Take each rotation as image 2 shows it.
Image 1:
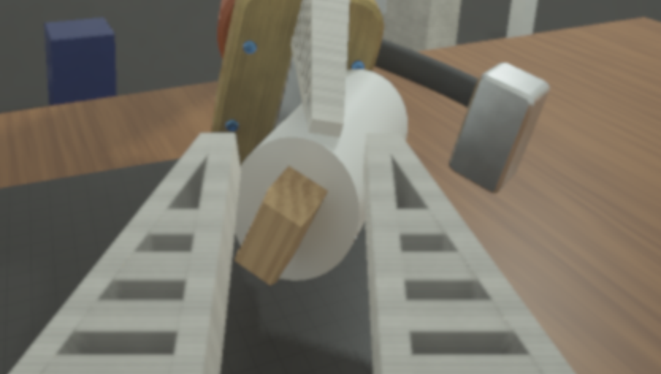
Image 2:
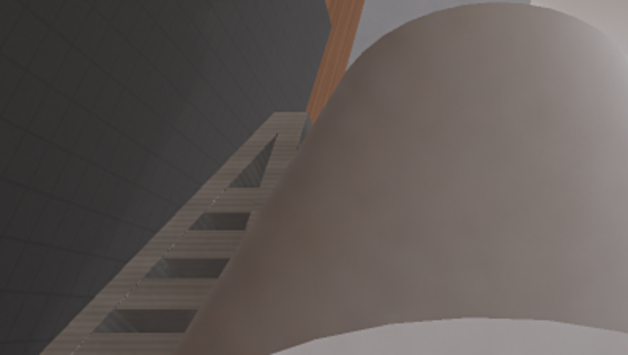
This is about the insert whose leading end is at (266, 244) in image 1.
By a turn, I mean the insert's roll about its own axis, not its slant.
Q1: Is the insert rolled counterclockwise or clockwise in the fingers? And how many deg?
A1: counterclockwise, 9.7°
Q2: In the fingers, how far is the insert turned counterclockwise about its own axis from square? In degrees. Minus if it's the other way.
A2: 9.7
